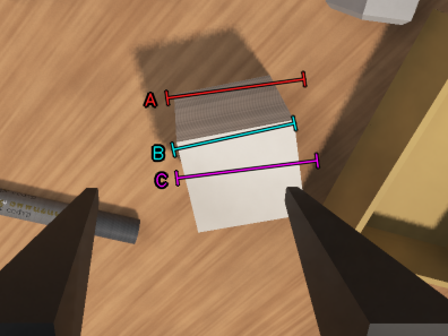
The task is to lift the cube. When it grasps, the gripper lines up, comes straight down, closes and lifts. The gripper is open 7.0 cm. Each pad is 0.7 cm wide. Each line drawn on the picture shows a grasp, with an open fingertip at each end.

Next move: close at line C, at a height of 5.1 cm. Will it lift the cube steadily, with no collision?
Yes
